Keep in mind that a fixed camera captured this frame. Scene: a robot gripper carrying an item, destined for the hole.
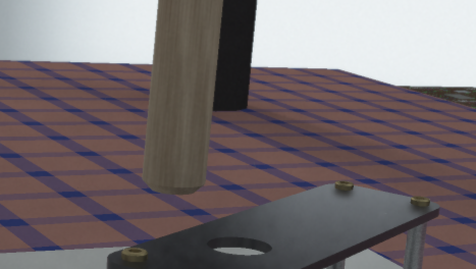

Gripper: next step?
Shift the item 14.9 mm to the right and 2.2 mm further from the camera. Then guide it straight in.
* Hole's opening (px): [239, 245]
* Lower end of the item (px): [172, 189]
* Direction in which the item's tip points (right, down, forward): [-0.12, 0.99, 0.13]
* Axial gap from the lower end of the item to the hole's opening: 11.6 mm
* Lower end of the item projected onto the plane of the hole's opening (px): [168, 243]
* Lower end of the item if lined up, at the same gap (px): [244, 193]
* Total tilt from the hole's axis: 1 deg
